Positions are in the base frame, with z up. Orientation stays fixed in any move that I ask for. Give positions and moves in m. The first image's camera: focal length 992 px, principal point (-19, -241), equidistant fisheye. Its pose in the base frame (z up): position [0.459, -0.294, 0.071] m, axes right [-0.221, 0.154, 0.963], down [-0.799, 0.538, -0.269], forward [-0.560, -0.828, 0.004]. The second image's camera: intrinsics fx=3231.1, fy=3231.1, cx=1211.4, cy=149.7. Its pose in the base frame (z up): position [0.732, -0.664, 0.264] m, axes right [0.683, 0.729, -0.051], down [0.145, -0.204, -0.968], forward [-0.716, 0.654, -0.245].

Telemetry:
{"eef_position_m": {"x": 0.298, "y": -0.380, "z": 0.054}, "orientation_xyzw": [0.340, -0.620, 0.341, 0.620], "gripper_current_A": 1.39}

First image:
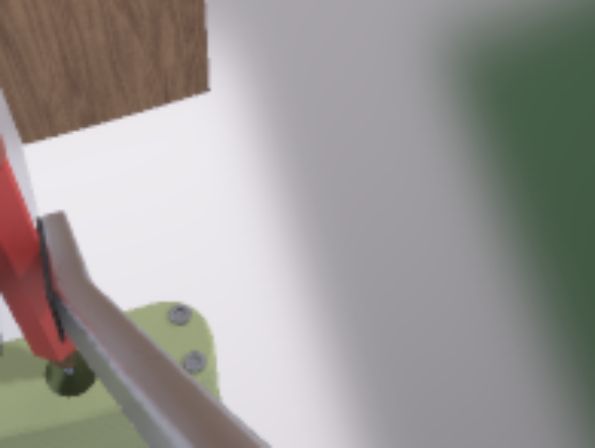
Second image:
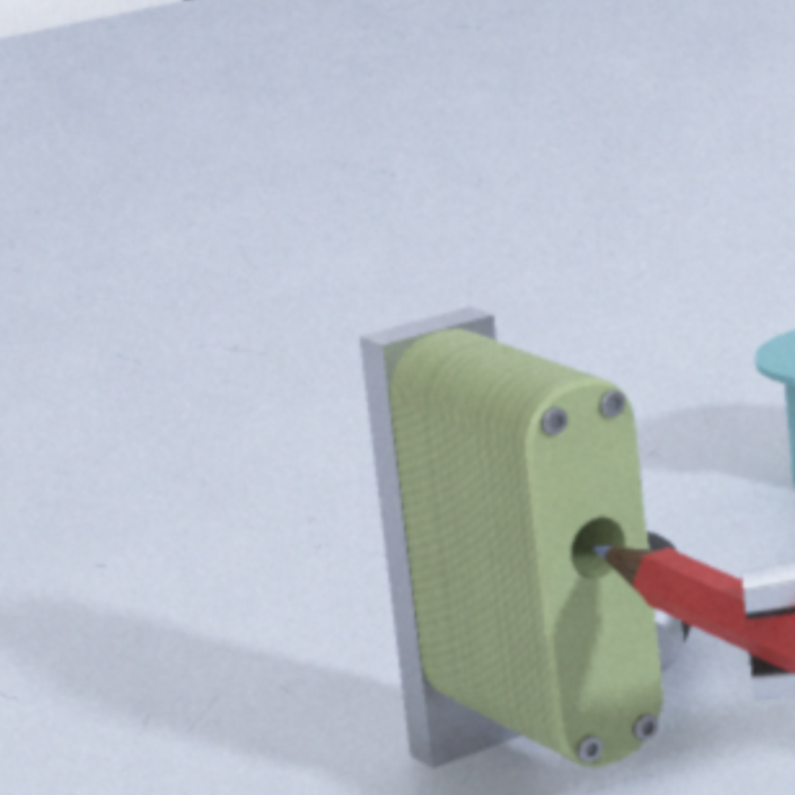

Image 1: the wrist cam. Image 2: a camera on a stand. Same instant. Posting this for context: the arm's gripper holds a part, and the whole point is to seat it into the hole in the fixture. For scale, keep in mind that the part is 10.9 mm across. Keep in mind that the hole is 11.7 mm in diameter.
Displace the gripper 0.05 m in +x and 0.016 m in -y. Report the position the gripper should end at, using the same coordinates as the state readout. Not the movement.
{"x": 0.348, "y": -0.396, "z": 0.054}
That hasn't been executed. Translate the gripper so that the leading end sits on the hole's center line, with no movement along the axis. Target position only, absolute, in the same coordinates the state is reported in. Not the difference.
{"x": 0.298, "y": -0.380, "z": 0.054}
